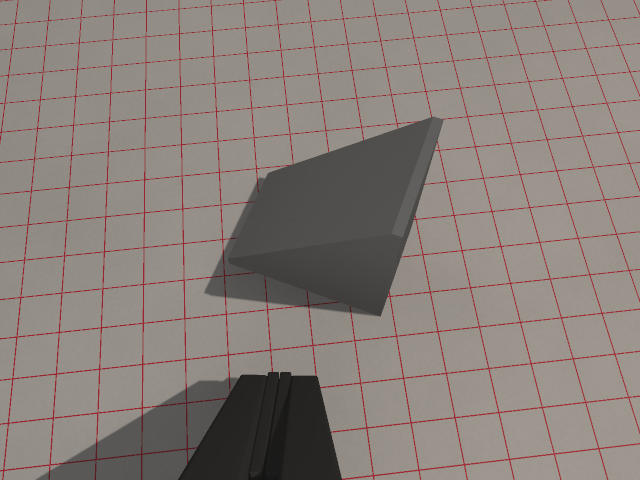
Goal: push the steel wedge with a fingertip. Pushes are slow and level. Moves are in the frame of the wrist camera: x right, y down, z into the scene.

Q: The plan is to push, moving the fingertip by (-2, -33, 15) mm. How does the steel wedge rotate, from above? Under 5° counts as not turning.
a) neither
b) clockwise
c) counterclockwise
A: b

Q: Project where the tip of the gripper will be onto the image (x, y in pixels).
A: (275, 249)

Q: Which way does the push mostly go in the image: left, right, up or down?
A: up

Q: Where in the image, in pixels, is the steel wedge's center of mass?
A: (345, 223)

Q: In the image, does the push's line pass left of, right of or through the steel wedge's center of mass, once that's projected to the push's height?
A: Left of it
